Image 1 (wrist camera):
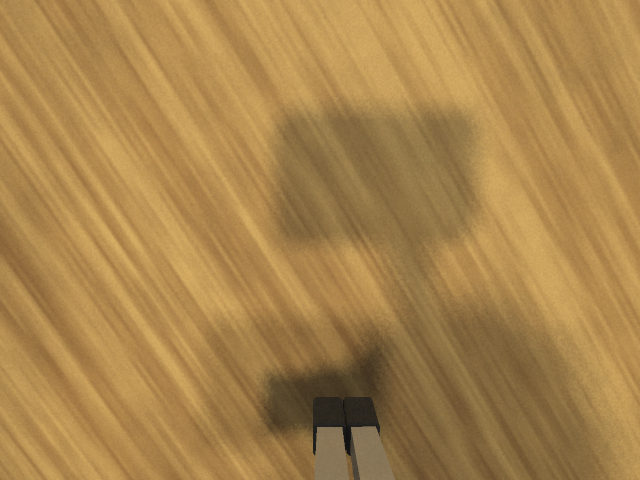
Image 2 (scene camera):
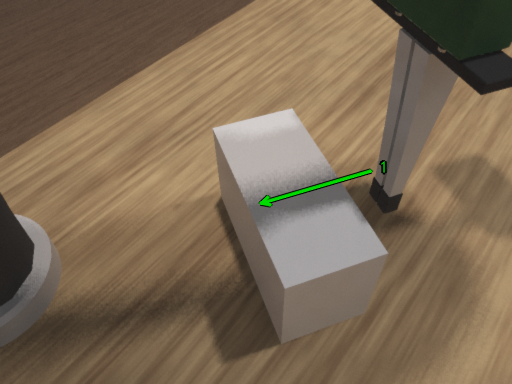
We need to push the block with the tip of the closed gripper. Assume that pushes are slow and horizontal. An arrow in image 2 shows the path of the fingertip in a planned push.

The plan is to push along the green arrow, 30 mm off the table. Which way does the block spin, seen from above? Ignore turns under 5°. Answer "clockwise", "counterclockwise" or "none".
counterclockwise
